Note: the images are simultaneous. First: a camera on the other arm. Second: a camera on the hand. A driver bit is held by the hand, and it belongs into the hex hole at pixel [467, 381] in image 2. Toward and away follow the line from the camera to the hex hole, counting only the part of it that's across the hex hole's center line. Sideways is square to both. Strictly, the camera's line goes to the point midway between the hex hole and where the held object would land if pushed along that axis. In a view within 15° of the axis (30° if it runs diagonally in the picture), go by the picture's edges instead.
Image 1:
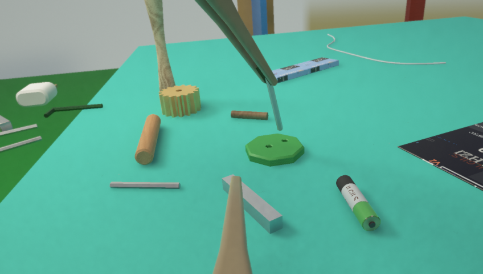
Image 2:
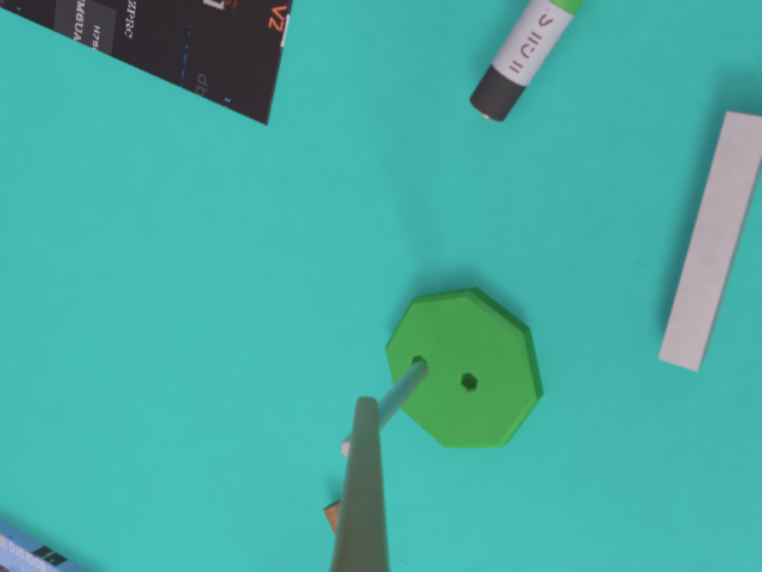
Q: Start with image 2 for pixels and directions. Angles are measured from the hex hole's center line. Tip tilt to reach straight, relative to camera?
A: 11° toward the camera.

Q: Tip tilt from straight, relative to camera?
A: 11° away from the camera.

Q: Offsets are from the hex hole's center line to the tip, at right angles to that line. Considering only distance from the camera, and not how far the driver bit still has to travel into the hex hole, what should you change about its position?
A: Move it closer to the camera

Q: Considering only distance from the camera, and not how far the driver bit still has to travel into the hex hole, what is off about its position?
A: It is too far from the camera

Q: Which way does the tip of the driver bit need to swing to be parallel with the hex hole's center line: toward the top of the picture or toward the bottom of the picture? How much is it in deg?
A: 8 degrees down

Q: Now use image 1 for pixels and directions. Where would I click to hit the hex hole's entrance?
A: (269, 146)

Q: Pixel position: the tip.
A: (280, 129)

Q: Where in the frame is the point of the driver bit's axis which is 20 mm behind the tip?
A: (275, 107)

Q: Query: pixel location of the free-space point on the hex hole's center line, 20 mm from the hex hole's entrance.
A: (268, 122)

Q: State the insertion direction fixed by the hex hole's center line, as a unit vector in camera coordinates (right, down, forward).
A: [0.07, 0.91, 0.41]

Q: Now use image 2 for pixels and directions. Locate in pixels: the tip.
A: (421, 368)

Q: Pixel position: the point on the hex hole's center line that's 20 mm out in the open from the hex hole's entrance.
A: (432, 405)

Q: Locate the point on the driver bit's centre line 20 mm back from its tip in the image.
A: (398, 394)

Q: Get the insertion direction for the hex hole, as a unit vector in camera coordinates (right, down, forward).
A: [0.55, -0.20, 0.82]

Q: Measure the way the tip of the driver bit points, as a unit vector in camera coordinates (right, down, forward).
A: [0.33, -0.22, 0.92]

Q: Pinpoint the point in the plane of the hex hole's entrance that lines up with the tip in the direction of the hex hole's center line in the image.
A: (447, 353)

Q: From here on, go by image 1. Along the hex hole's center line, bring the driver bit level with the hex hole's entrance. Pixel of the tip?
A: (280, 145)
